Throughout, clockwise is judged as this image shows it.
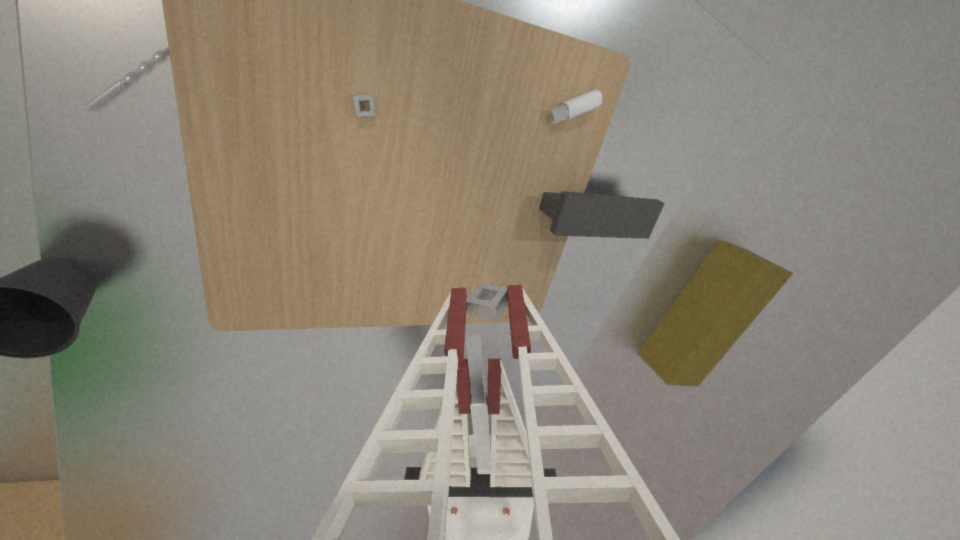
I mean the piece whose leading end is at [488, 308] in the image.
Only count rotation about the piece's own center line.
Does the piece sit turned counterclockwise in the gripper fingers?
no

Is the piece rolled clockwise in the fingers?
yes

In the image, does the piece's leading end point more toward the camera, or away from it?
away
